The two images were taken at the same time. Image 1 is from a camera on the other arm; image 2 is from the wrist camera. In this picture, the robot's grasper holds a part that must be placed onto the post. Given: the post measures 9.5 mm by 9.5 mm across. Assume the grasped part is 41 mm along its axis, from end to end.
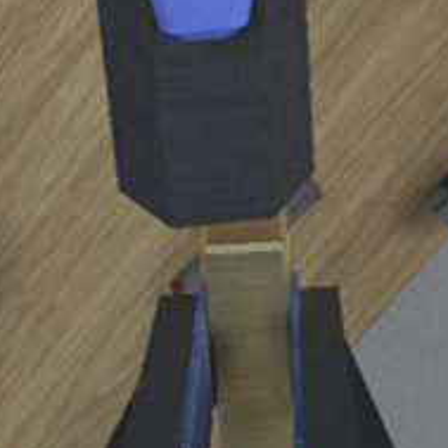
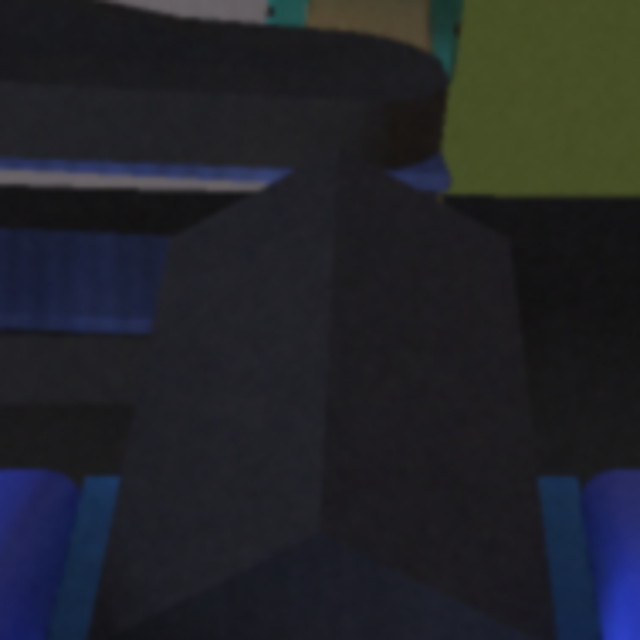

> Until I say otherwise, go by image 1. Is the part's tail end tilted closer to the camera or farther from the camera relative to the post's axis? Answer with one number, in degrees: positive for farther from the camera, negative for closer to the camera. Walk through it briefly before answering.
Leading end at [217, 183]
10 mm back along its center line: [210, 100]
If it were straight, that would be at [210, 100]
The difference has a component of 0.0 px closer to the camera
At about 3.87 px/mm, that's 0.0 / 3.87 = 0.0 mm
Its tail end leans asin(0.0 / 10) = 0° that way
Answer: 0
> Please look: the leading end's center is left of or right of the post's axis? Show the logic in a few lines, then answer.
Leading end at [217, 183], post at [243, 224]
Gap along the axis ≈ 6.1 mm
Pushed straight on, it lands at [221, 231]
Its miss has a component of 22.6 px left
Scale that way ≈ 8.97 px/mm
Offset = 22.6 / 8.97 = 2.5 mm
Answer: left
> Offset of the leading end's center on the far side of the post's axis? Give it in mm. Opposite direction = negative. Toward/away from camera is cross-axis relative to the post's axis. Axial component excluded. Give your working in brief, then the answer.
Image 1: leading end at [217, 183], post at [243, 224]
Image 2: leading end at [340, 326], post at [357, 320]
Let g be the gap along the axis, d the offset away from image 1's camera, and s the offset to the right in image 1
s ≈ -2.5 mm
In image 1 it looks 4.7 mm out along the axis: 0.87 g + 0.5 d = 4.7
In image 2 it looks -1.0 mm across the axis (right is positive): 1.0 d - 0.01 s = -1.0
Solving: g = 6.0 mm, d = -1.0 mm
Answer: -1.0
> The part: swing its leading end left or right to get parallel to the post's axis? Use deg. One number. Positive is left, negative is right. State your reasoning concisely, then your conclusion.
Leading end at [217, 183]
10 mm back along its center line: [210, 100]
If it were straight, that would be at [210, 100]
The difference has a component of 0.0 px left
At about 9.4 px/mm, that's 0.0 / 9.4 = 0.0 mm
Its tail end leans asin(0.0 / 10) = 0° that way
Answer: 0
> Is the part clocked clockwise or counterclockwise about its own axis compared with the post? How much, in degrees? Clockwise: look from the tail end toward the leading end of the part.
6° counterclockwise
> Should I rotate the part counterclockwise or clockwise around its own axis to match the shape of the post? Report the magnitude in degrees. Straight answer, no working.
6° clockwise
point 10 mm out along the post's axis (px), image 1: [237, 145]
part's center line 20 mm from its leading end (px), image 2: [333, 505]
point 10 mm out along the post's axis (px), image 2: [355, 398]
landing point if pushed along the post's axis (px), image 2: [342, 281]
